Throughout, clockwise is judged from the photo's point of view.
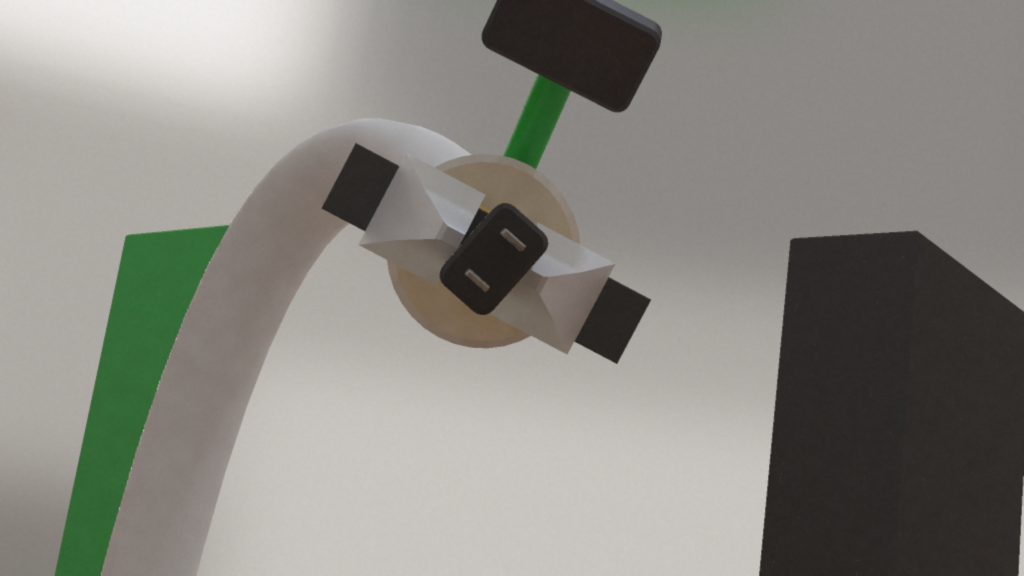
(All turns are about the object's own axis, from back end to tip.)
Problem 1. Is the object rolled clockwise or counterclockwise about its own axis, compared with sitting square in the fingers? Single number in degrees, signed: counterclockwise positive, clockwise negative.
-14
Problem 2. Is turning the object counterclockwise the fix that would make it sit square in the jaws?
yes
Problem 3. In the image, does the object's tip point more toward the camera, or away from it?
toward
